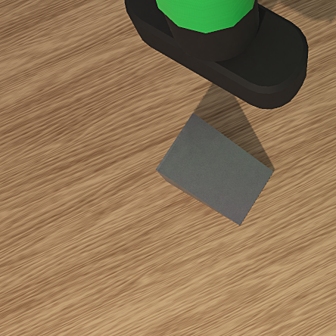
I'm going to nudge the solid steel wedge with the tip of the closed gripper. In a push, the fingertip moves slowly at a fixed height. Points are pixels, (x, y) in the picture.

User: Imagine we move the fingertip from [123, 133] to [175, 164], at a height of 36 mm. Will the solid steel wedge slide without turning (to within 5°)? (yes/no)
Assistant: no

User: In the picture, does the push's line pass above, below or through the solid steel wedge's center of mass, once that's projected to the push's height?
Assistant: Below it

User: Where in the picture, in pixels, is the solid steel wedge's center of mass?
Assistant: [207, 166]

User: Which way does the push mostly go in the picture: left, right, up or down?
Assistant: right
